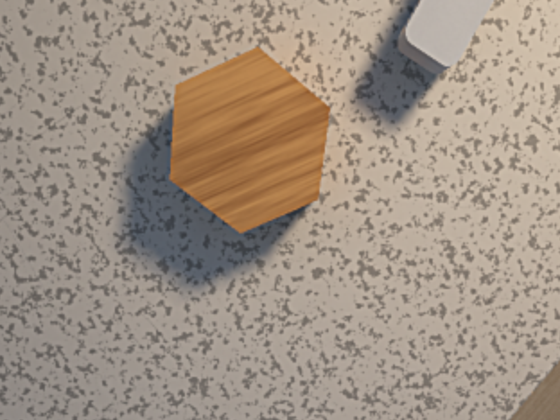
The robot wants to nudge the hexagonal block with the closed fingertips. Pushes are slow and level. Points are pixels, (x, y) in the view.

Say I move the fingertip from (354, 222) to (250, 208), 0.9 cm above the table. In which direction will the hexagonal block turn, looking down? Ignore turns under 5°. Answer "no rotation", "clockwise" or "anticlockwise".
clockwise
